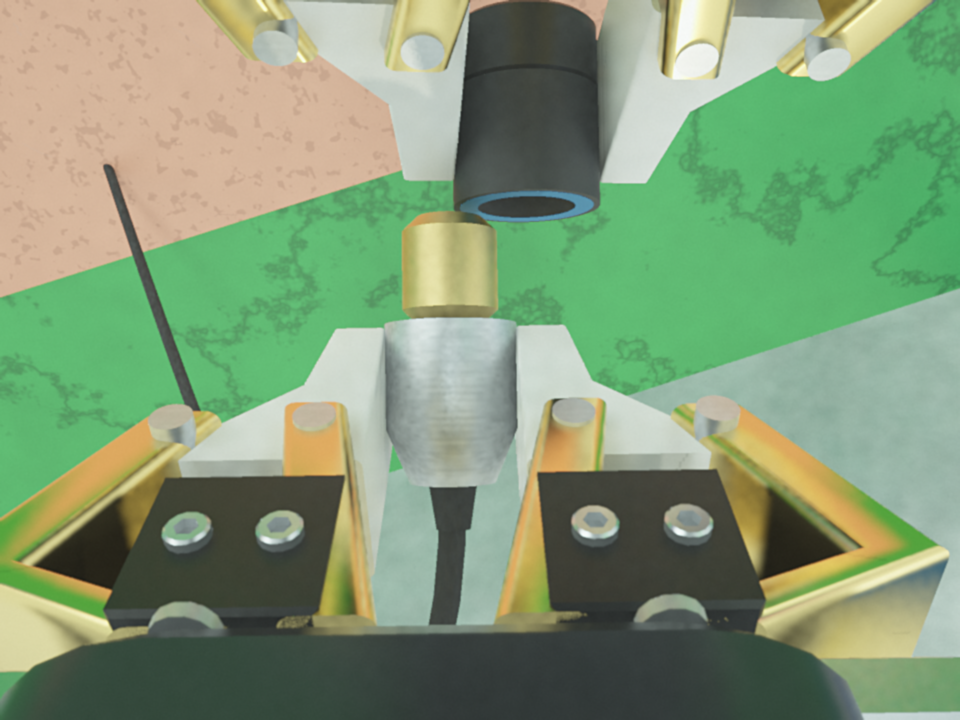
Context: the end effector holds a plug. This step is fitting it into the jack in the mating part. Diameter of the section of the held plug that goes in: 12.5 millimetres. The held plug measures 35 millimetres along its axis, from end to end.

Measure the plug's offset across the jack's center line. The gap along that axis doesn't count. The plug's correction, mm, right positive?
10.3 mm
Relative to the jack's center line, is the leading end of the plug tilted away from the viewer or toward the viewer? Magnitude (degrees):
0 degrees
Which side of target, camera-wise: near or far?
Near.
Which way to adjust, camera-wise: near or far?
Far.
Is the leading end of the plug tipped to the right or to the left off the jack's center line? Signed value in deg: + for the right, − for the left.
0
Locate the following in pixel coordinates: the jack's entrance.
(526,207)
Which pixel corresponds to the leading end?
(449,218)
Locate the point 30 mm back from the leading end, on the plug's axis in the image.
(452,446)
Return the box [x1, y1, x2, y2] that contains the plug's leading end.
[416, 211, 482, 225]
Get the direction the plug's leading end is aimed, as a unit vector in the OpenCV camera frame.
[-0.02, -1.00, 0.05]
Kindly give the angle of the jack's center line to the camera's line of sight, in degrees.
77 degrees
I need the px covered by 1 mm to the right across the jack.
7.5
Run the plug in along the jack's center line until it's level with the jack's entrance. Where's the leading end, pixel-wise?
(448,206)
